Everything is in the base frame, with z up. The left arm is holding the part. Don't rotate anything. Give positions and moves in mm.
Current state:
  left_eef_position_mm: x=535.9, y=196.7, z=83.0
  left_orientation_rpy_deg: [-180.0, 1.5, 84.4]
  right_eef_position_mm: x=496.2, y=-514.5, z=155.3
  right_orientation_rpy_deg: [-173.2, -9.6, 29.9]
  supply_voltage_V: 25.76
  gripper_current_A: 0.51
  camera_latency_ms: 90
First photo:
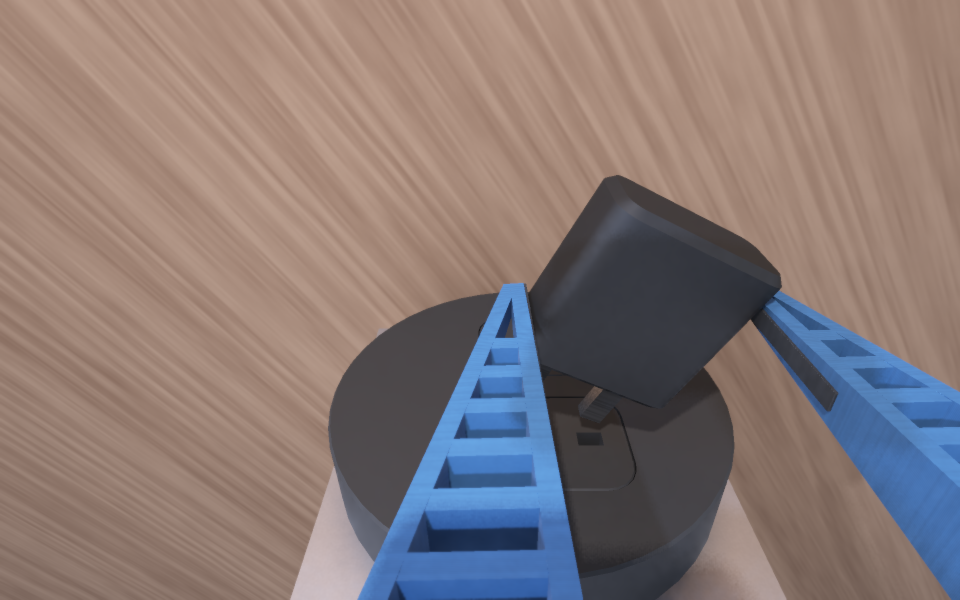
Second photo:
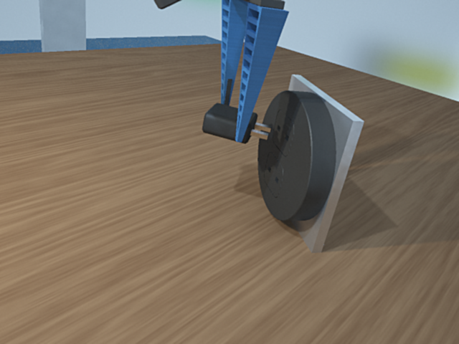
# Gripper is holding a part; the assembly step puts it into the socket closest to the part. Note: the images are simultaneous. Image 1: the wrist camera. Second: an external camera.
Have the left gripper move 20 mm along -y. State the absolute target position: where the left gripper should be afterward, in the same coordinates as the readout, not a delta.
x=535.9, y=176.7, z=83.0
